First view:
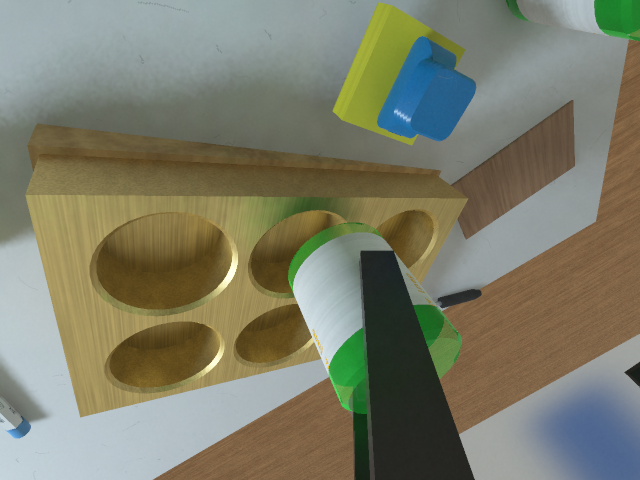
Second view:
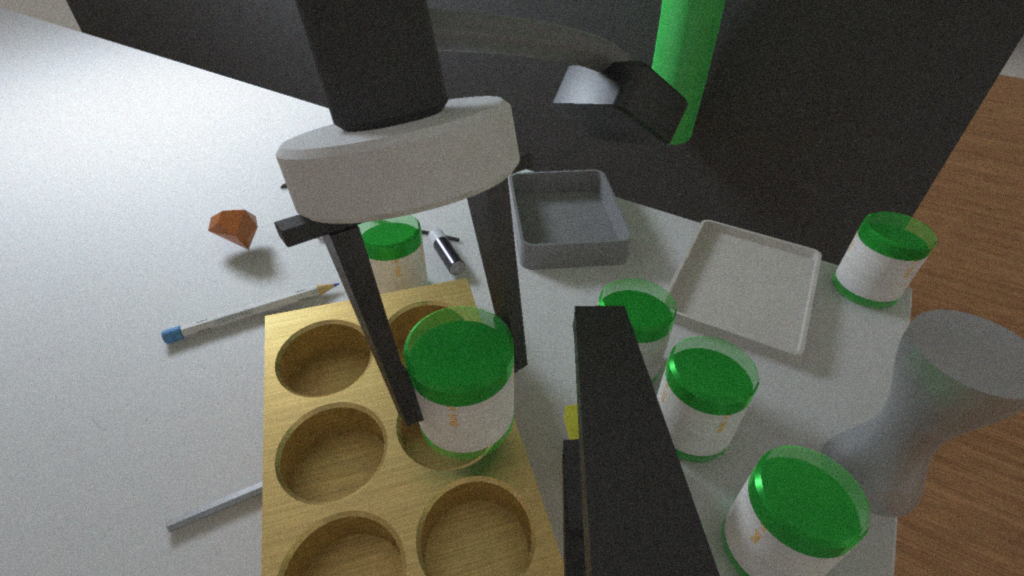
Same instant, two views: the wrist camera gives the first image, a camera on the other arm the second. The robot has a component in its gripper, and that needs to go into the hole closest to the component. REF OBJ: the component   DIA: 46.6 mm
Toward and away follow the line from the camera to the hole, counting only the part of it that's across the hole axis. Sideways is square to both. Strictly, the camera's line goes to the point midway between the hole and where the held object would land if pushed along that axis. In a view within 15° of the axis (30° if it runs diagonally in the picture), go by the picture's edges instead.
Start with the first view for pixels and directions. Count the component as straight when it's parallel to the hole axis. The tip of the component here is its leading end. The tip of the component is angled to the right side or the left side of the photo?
It is angled to the right side.
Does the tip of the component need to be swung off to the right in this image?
No.
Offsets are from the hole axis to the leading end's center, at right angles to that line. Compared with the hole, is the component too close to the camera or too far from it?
Too close
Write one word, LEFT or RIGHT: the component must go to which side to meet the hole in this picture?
LEFT
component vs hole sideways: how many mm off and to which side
12.0 mm, right
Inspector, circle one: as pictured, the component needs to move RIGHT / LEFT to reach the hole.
Left
